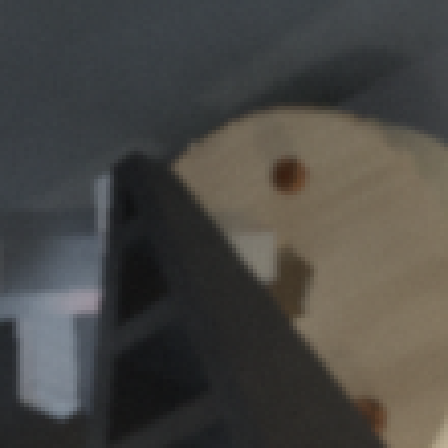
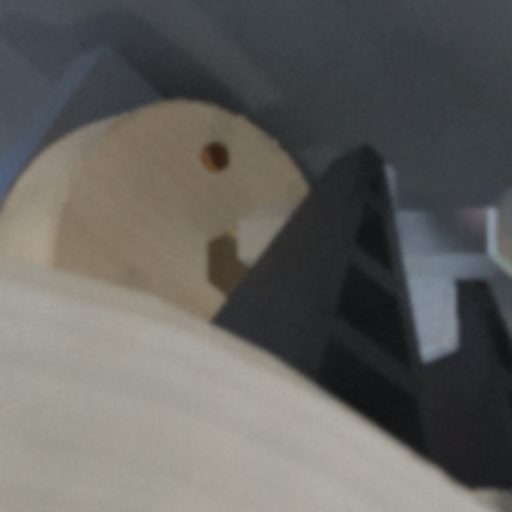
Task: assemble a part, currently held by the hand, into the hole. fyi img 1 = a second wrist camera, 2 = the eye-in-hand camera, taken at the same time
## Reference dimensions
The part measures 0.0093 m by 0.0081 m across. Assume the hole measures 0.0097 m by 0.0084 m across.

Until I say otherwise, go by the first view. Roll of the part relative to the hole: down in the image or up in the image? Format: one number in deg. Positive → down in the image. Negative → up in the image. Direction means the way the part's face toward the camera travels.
-5
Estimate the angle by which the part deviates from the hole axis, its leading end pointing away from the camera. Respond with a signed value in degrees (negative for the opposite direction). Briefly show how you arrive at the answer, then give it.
If it were straight, the part would be seen about 38° from end-on
It's seen about 34° from end-on
Its back end leans 38 - 34 = 4° toward the camera, so its leading end points away from the camera
Answer: 4
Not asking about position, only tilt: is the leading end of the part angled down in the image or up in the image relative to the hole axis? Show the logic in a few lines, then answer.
Leading end at (244, 254)
30 mm back along its center line: (50, 262)
If it were straight, that would be at (37, 226)
The difference has a component of 34.0 px down in the image
At about 11.23 px/mm, that's 34.0 / 11.23 = 3.0 mm
Its back end leans asin(3.0 / 30) = 6° that way, so its leading end points up in the image
Answer: up
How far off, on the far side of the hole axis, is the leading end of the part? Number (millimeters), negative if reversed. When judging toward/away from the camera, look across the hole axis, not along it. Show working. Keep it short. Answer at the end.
The first view: leading end at (244, 254), hole at (276, 285)
The second view: leading end at (260, 239), hole at (232, 264)
Let g be the gap along the axis, d the offset away from the first view's camera, and s the offset downward in the first view
s ≈ -2.9 mm
In the first view it looks 3.5 mm out along the axis: 0.59 g + 0.81 d + 0.01 s = 3.5
In the second view it looks 4.0 mm out along the axis: 0.65 g - 0.25 d - 0.72 s = 4.0
Solving: g = 3.6 mm, d = 1.7 mm
Answer: 1.7
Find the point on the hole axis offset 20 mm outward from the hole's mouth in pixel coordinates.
(150, 271)
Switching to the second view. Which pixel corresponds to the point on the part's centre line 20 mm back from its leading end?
(368, 236)
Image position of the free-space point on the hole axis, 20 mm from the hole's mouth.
(343, 246)
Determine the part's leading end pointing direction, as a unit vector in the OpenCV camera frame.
[-0.72, 0.10, 0.68]
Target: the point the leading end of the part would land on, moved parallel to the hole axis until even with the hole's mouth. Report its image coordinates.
(241, 243)
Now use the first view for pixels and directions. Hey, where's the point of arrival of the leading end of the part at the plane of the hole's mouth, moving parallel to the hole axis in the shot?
(266, 257)
